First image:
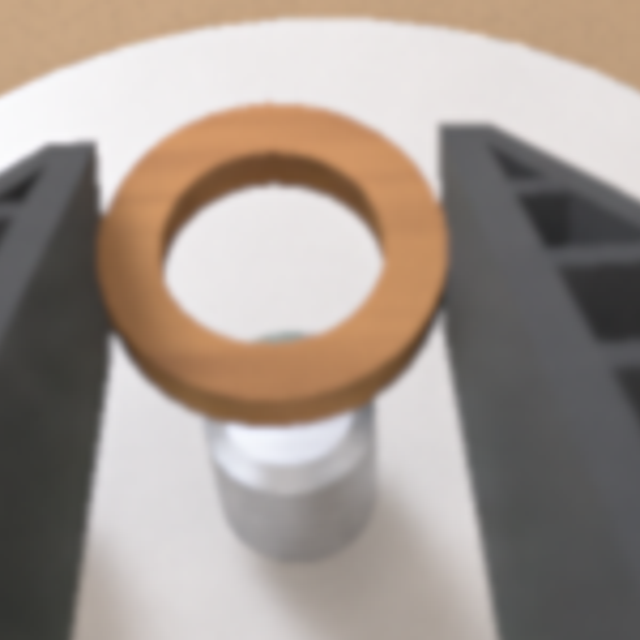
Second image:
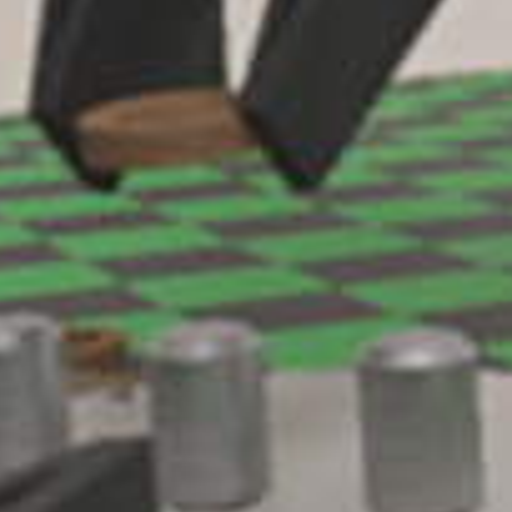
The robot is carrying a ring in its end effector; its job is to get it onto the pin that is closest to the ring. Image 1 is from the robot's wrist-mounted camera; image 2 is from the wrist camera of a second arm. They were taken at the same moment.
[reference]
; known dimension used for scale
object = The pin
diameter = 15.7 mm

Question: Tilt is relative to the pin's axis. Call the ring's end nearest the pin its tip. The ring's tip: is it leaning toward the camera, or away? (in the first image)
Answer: toward
